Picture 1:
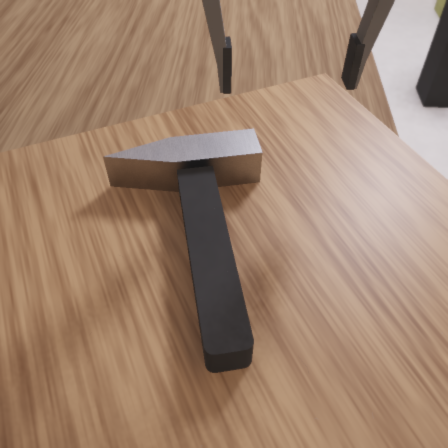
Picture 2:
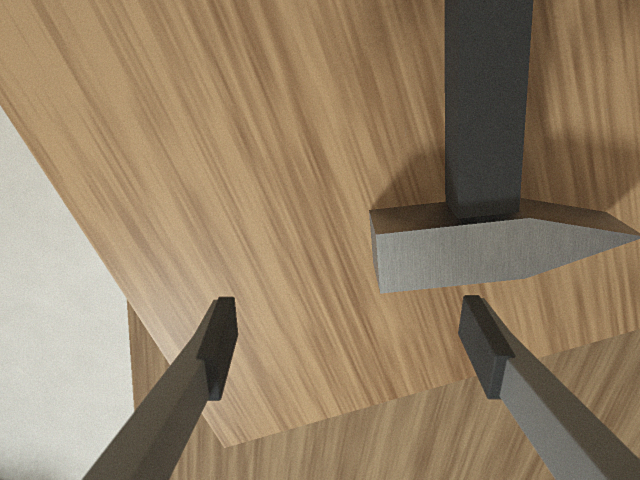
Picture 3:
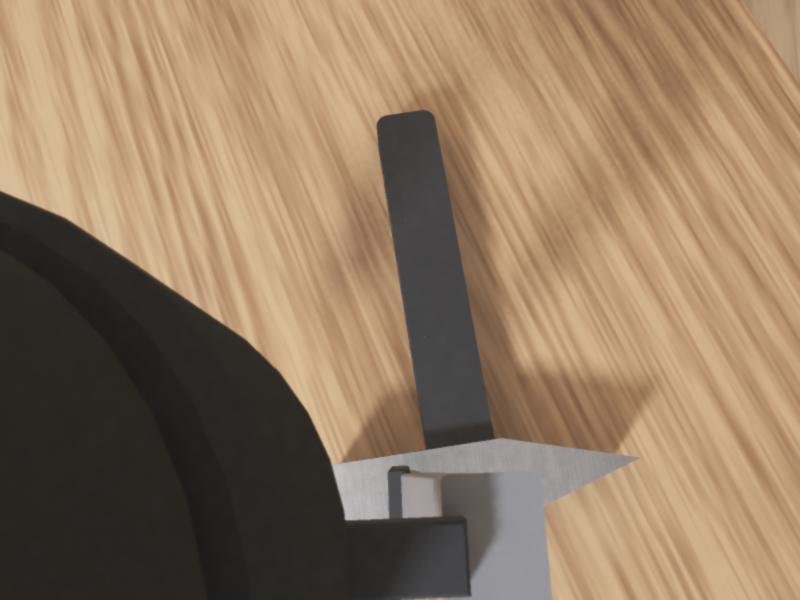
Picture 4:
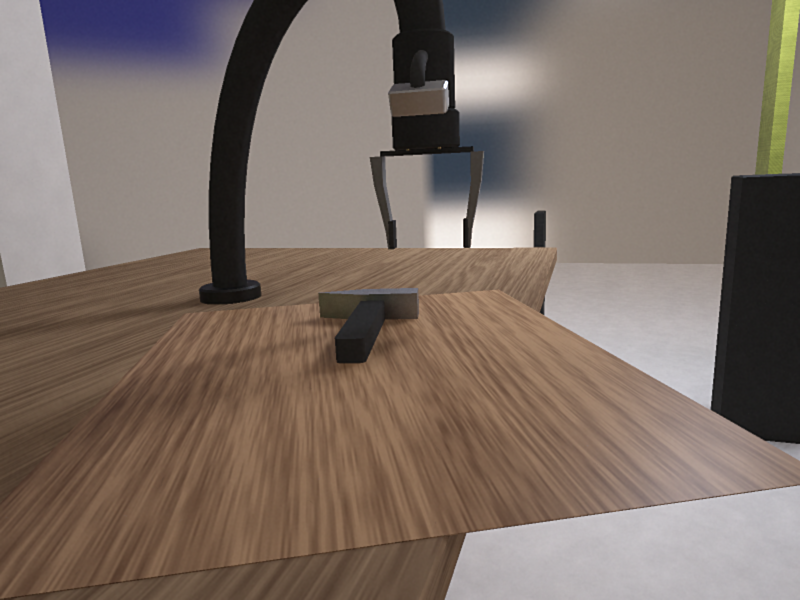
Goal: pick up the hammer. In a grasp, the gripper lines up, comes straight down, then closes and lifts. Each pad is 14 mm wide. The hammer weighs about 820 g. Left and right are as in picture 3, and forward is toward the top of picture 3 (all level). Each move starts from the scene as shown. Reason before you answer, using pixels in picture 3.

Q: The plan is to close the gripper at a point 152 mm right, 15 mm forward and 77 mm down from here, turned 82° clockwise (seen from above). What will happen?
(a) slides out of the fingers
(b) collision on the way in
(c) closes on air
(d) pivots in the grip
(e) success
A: Open fingertips: [622, 359] and [672, 545]
Their height above the table: 8 mm
Way in: clear.
Between the pads: nothing. They close 5 mm to the side of it.
Answer: c

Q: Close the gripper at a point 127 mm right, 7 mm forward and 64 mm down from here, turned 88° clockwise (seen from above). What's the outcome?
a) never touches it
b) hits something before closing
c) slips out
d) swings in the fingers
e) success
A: Open fingertips: [586, 372] and [614, 573]
Their height above the table: 20 mm
Way in: clear.
The fingers overlap it by 11 mm from their tips.
Width at the pads: 12 mm
Once gripped, the pads press on it about 15° from head-on.
Weight: about 820 g
Center of mass: [453, 466], 60 mm horizontally from the middle of where it's gripped
That's more twist than the pads can resist.
Answer: d
